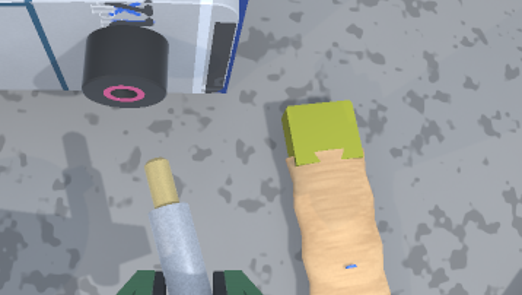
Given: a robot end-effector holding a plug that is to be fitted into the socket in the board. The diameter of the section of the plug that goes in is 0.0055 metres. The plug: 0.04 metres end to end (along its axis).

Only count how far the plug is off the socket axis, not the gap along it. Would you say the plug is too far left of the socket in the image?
No
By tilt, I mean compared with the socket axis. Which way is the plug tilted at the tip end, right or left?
Left
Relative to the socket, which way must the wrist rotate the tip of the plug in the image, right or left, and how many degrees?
Right, 16 degrees
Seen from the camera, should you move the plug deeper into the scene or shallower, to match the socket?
Shallower
